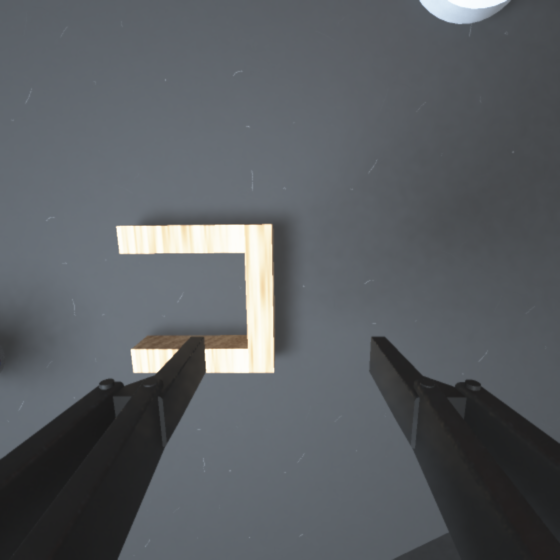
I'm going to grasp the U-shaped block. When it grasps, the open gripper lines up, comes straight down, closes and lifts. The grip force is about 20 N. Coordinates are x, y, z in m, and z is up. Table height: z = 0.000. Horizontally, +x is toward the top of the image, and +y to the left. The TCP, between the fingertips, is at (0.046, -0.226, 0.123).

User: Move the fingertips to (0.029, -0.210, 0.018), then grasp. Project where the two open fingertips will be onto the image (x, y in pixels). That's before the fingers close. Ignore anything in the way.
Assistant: (219, 319) and (316, 319)

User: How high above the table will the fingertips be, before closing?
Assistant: 0.018 m

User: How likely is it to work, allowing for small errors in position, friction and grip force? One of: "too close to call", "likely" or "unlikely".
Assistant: likely

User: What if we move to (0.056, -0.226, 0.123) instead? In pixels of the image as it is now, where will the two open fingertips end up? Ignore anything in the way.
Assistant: (204, 337) and (371, 336)

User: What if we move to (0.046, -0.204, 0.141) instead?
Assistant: (145, 370) and (329, 371)

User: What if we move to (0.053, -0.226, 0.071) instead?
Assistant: (225, 310) and (349, 310)

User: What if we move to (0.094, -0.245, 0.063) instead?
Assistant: (252, 248) and (377, 247)
